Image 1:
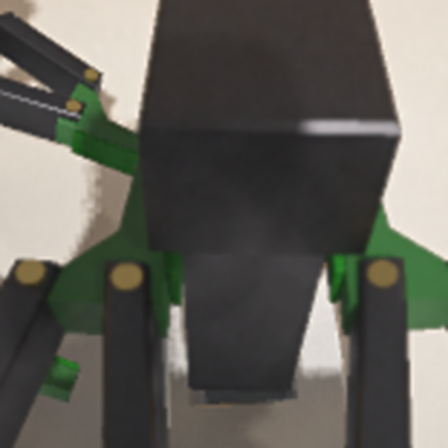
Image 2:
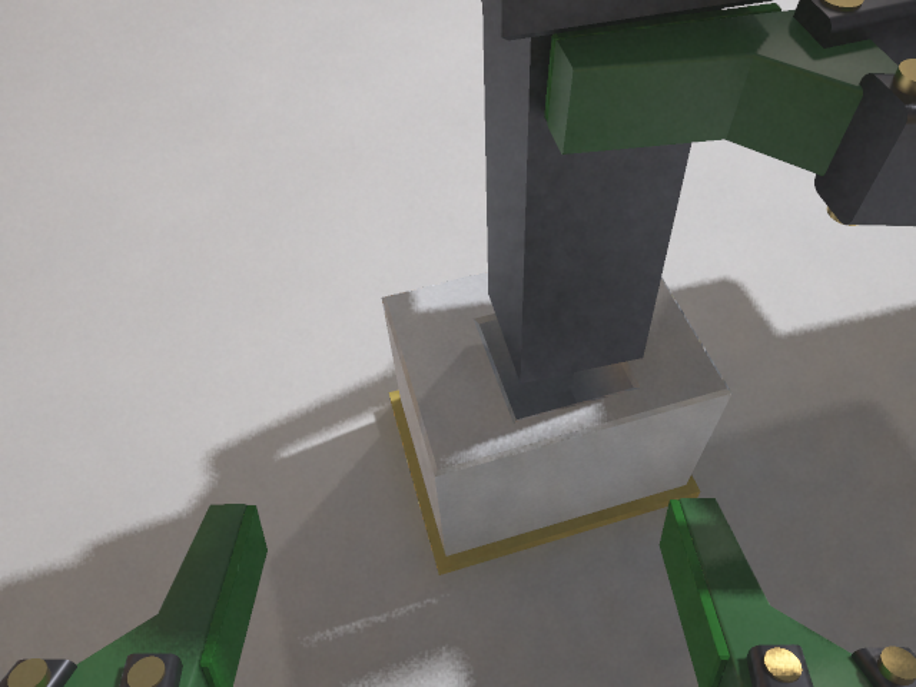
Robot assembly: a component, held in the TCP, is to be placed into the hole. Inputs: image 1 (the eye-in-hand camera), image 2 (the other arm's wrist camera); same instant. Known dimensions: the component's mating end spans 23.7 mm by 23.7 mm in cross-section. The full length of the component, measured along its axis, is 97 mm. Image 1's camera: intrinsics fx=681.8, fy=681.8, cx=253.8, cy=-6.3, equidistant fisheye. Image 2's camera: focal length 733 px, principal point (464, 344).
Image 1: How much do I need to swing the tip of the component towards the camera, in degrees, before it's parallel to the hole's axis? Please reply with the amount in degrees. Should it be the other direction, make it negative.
+1

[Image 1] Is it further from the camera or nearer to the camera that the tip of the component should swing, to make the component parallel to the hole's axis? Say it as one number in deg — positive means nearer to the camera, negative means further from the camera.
+1

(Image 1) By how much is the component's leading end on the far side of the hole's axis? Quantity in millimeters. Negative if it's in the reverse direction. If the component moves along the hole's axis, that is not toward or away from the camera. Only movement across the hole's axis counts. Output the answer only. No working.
-1.1

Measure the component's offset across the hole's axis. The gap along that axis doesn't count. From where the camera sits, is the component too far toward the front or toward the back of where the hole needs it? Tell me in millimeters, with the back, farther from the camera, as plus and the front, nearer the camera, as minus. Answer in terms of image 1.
-1.1 mm

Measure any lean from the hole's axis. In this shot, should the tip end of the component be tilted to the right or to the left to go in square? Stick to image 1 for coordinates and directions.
It should be tilted to the right.

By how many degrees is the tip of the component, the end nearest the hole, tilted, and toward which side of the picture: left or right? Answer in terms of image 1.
5° to the left

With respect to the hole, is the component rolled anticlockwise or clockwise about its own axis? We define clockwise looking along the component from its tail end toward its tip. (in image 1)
clockwise

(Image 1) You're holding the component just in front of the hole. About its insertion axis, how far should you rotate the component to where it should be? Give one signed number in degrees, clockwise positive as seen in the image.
-3°
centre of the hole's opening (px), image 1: (240, 358)
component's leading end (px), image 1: (239, 347)
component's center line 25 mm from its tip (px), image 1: (244, 299)
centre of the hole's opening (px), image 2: (553, 351)
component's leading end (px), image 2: (562, 324)
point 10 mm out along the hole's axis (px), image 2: (557, 322)
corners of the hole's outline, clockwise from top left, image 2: (478, 321), (587, 293), (634, 385), (516, 417)
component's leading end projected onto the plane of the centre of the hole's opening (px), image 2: (558, 350)
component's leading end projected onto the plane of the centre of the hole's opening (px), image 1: (241, 362)

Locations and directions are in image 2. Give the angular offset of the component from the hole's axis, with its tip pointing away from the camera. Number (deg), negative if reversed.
-5
